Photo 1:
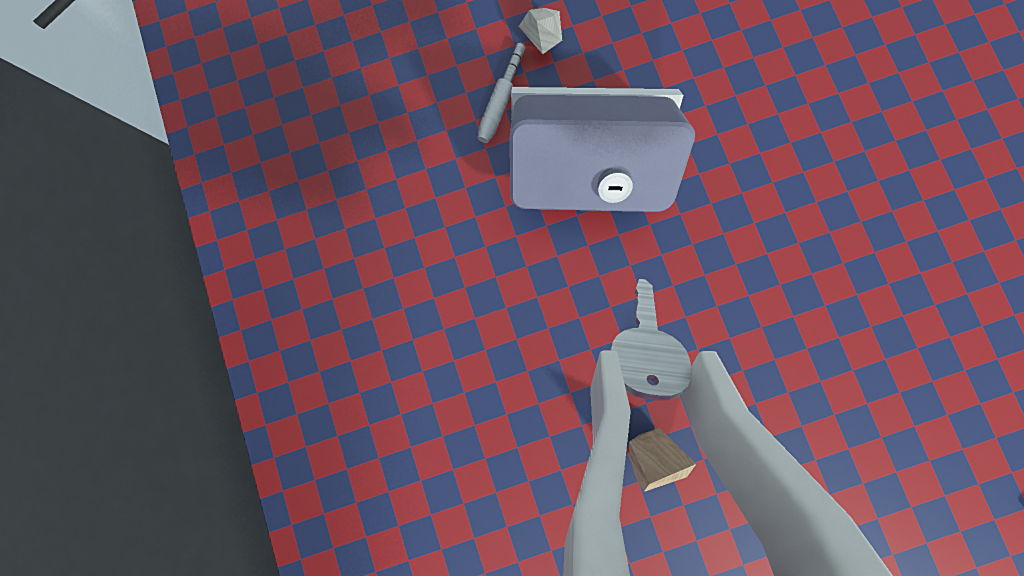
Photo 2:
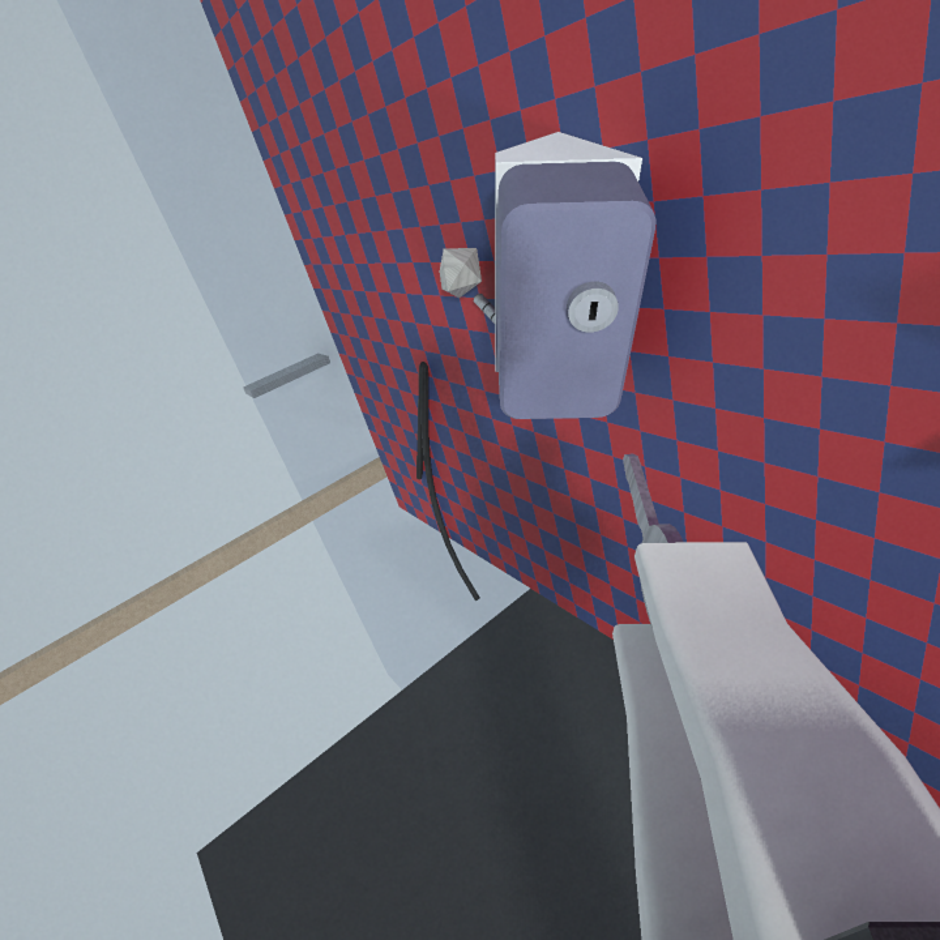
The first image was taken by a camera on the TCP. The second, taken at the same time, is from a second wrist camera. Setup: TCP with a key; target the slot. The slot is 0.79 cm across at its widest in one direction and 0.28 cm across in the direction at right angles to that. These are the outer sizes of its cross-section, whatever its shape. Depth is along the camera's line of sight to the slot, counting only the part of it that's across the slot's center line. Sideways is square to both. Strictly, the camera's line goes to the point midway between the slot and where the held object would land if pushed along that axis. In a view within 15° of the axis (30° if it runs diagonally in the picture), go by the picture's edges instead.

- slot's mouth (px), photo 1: [615, 188]
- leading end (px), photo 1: [641, 281]
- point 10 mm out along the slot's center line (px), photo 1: [618, 197]
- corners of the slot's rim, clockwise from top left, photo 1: [608, 185], [623, 186], [622, 190], [607, 190]
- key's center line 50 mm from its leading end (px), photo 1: [652, 390]
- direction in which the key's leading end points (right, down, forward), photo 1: [0.15, -0.73, 0.67]
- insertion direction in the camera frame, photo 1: [0.05, -0.69, 0.72]
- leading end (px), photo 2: [628, 456]
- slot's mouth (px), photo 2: [593, 310]
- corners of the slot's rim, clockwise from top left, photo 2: [590, 301], [598, 301], [595, 320], [588, 320]
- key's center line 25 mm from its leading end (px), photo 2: [650, 532]
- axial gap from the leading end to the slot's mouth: 76.5 mm
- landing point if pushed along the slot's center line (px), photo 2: [590, 311]
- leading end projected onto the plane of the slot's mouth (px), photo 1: [615, 186]
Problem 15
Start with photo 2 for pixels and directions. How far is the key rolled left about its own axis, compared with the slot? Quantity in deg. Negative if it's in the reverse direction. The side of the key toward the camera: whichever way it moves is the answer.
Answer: -1
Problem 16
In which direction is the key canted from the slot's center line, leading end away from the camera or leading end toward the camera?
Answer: toward
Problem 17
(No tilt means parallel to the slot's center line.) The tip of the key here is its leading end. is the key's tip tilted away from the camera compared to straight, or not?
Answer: no
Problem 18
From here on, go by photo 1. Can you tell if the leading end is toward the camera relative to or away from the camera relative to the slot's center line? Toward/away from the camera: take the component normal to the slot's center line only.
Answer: toward
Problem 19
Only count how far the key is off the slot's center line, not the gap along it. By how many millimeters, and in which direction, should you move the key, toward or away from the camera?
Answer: 0.9 mm away from the camera
